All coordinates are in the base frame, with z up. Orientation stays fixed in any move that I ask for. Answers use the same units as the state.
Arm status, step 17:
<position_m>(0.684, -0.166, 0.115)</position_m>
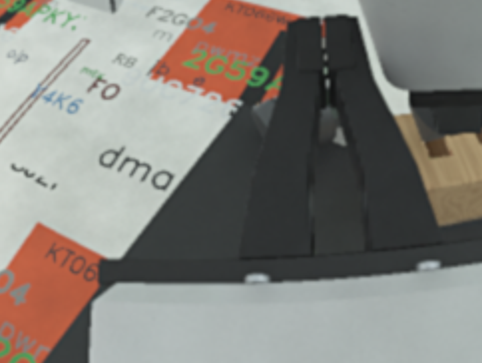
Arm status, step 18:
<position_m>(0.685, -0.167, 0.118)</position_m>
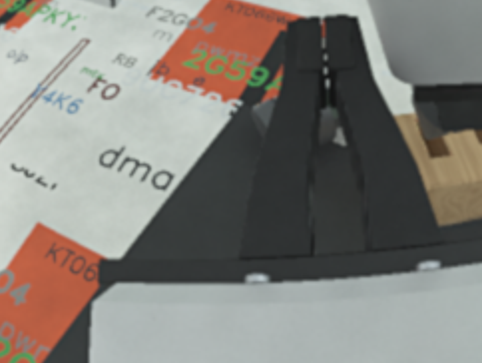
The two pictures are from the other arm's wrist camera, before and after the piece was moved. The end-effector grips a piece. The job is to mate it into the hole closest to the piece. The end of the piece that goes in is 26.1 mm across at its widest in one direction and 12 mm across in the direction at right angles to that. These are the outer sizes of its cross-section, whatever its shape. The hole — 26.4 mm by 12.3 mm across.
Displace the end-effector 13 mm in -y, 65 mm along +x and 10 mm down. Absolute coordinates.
(0.750, -0.180, 0.108)
